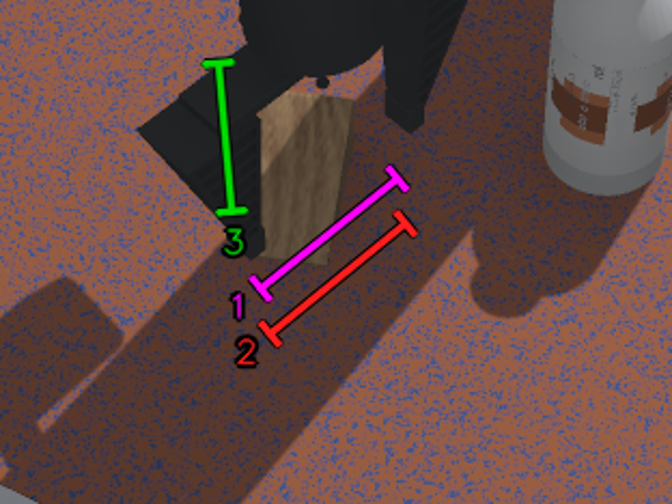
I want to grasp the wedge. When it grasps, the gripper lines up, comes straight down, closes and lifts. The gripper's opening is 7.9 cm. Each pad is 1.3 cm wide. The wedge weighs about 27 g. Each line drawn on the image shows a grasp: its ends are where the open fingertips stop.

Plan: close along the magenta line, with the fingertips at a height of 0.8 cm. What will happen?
It slips out of the fingers as they lift.
